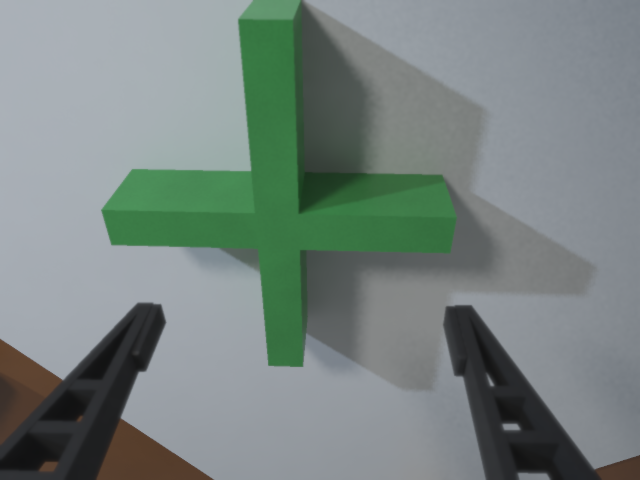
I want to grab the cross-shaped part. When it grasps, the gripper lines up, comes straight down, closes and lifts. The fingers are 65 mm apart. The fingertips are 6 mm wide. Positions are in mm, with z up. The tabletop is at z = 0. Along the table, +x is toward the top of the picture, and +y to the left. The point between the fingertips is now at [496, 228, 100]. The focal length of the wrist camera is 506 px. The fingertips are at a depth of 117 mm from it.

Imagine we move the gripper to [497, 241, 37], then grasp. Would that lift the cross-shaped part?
No.

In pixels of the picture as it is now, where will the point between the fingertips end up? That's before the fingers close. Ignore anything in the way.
[276, 180]

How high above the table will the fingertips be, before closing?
37 mm

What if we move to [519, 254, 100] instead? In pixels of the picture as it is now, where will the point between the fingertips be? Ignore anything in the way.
[173, 228]

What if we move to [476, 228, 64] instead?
[311, 282]
